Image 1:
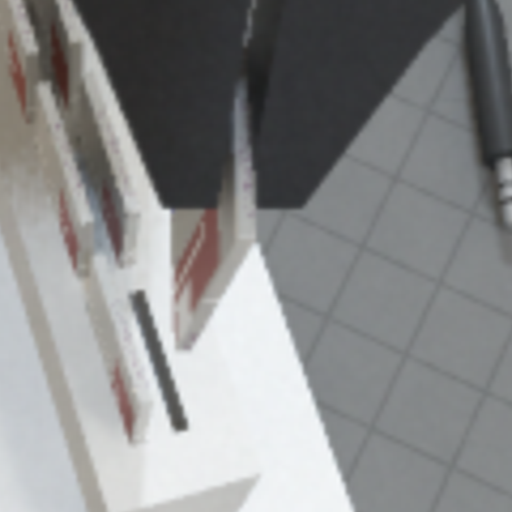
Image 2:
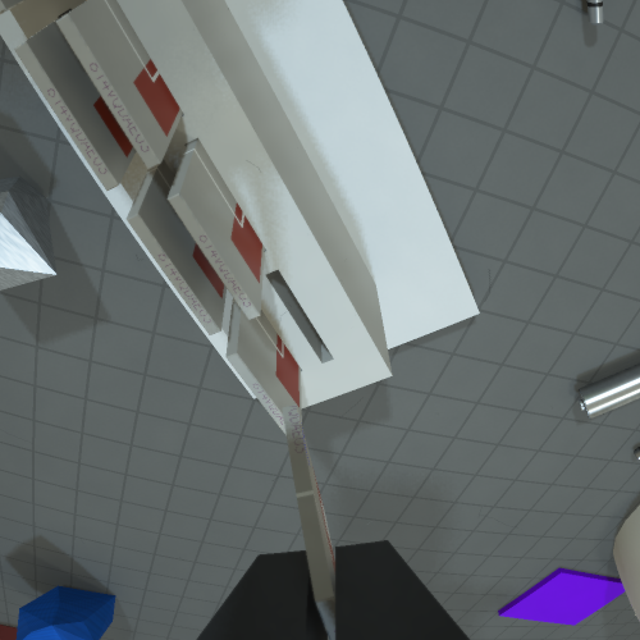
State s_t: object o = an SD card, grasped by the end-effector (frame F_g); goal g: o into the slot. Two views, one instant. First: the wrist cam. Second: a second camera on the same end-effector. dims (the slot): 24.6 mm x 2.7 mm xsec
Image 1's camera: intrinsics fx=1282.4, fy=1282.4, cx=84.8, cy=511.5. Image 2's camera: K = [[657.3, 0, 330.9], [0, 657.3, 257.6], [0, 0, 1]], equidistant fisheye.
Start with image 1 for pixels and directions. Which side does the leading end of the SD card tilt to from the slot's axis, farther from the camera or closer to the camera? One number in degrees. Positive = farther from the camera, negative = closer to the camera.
-3.7
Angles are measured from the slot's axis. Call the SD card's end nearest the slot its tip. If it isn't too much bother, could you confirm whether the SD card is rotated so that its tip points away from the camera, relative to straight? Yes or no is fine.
No
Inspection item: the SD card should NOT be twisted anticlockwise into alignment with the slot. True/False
False
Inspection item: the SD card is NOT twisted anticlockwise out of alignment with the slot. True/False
True
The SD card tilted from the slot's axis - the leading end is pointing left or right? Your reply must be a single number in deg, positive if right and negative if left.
-6.3
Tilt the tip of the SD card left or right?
Right
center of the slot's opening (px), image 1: (158, 360)
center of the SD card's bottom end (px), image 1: (179, 268)
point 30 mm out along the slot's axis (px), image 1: (176, 285)
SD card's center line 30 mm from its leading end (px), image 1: (237, 148)
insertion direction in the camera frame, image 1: [-0.02, 0.23, 0.97]
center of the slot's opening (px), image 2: (301, 319)
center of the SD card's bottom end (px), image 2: (304, 460)
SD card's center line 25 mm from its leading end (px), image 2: (331, 598)
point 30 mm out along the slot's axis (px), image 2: (304, 435)
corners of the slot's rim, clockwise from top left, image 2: (265, 274), (278, 269), (334, 359), (322, 363)
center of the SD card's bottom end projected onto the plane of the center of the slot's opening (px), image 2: (300, 318)
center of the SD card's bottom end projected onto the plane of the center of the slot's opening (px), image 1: (158, 360)
